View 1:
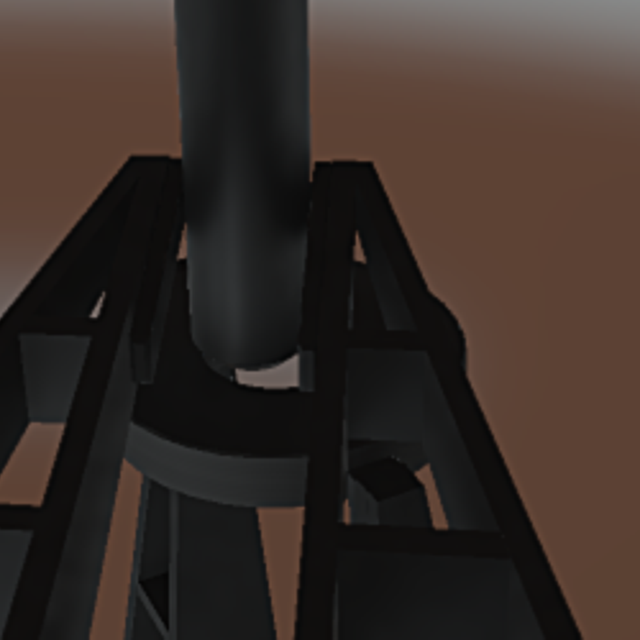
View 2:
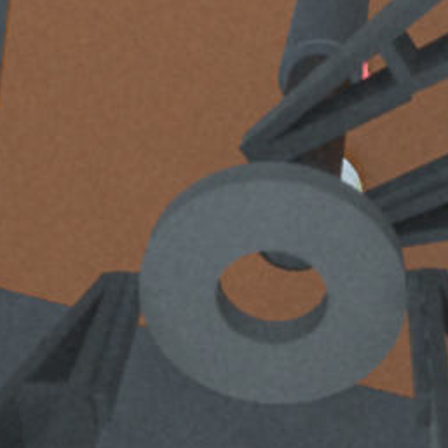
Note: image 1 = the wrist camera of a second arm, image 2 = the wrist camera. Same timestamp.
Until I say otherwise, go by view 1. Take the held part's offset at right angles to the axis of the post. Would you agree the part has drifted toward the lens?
No

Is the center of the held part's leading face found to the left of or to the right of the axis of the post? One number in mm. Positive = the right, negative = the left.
2.6

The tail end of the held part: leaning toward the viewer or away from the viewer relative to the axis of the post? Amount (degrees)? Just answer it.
toward, 2°
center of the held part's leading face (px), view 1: (278, 343)
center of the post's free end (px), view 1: (253, 346)
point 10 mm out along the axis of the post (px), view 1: (256, 427)
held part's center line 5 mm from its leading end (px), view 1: (281, 384)
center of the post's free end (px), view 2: (292, 243)
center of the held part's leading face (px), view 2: (274, 276)
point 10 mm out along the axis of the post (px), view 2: (285, 281)
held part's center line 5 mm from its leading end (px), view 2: (271, 295)
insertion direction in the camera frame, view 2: [0.13, -0.47, 0.87]
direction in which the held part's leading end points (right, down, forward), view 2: [0.09, -0.47, 0.88]
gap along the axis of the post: 2.5 mm
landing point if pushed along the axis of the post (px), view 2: (275, 266)
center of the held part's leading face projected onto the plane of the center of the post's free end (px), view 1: (278, 322)

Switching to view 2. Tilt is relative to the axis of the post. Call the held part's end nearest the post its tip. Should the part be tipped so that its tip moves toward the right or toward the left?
Its tip should move toward the right.
